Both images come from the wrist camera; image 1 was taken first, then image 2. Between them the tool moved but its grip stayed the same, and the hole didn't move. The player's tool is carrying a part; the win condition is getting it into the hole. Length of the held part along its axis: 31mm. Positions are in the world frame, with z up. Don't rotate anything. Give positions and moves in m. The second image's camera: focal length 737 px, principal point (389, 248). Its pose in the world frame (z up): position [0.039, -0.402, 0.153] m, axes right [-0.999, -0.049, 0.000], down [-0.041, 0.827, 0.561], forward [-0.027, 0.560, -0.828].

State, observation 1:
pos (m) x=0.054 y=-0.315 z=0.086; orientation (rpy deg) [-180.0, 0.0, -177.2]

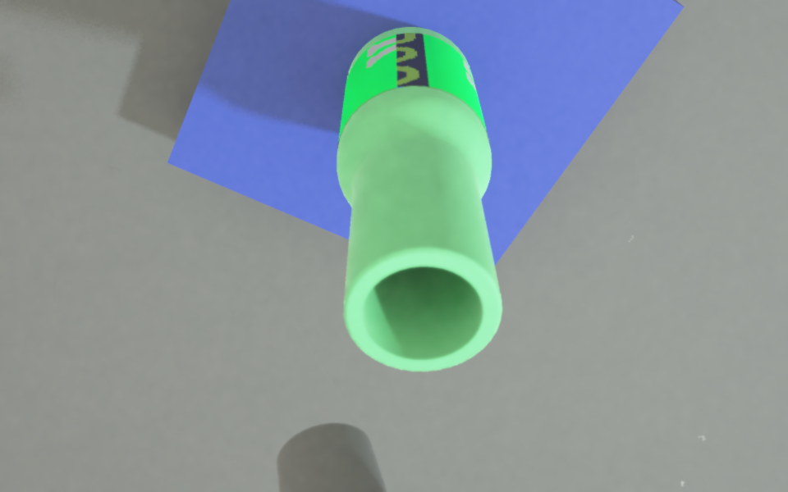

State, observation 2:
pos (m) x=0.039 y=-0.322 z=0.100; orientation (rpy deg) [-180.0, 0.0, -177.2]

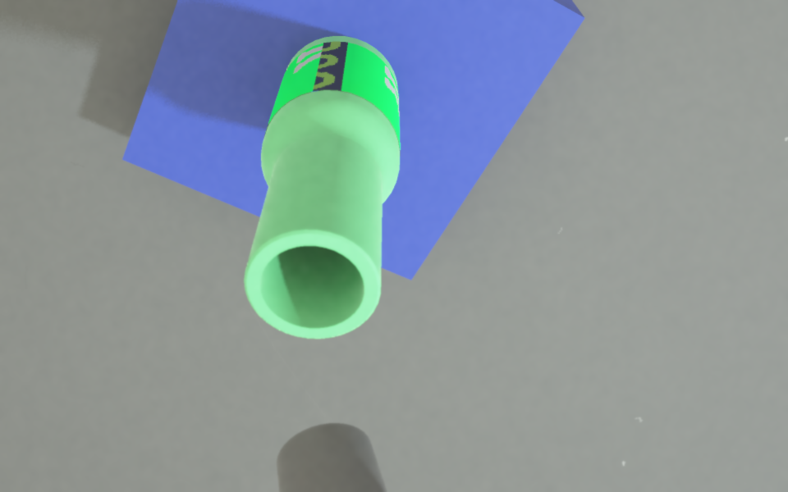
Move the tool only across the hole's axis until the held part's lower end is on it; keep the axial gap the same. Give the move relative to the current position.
x=0.003 y=-0.017 z=0.000
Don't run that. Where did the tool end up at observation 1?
x=0.054 y=-0.315 z=0.086
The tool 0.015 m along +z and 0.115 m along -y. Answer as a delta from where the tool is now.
x=0.000 y=-0.115 z=0.015
